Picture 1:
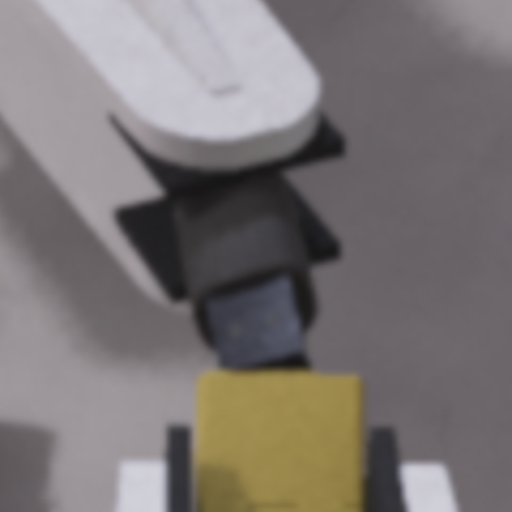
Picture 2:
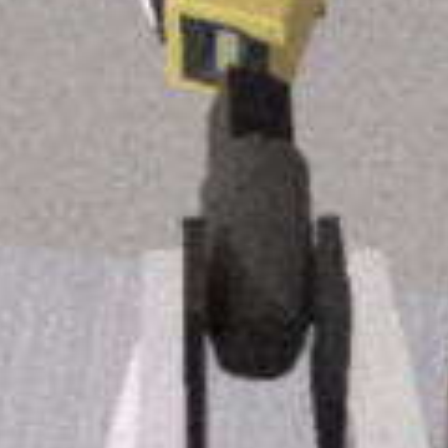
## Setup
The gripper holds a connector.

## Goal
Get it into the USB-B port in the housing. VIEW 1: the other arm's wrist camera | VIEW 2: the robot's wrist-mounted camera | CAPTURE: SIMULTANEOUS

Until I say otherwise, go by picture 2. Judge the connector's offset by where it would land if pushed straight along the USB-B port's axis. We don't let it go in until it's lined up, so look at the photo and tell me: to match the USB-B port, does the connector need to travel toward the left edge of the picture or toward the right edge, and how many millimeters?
Toward the left edge, 4.0 mm
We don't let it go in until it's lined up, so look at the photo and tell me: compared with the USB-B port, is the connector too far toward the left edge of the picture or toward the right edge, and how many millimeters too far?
Toward the right edge, 4.0 mm
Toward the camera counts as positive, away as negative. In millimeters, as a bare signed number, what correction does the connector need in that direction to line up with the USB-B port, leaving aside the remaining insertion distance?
-1.4
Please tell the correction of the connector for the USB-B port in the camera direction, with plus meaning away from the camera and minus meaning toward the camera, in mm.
+1.4 mm
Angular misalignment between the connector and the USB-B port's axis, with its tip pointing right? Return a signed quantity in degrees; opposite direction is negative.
-16
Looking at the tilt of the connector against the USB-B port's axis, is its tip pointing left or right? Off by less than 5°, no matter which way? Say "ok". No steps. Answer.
left
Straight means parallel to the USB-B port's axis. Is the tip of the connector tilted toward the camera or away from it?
away
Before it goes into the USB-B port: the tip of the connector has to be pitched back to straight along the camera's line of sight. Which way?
Toward the lens
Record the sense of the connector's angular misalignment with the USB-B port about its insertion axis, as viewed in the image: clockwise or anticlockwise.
clockwise
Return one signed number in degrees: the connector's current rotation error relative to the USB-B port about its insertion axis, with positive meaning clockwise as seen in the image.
15
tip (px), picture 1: (272, 393)
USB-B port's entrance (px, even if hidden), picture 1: (278, 413)
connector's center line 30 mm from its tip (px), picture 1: (234, 206)
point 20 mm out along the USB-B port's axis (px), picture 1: (280, 229)
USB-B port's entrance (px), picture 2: (224, 57)
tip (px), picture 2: (250, 96)
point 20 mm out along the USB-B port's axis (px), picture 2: (166, 200)
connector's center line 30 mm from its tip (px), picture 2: (259, 312)
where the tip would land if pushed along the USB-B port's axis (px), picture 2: (262, 63)
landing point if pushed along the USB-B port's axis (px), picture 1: (272, 438)
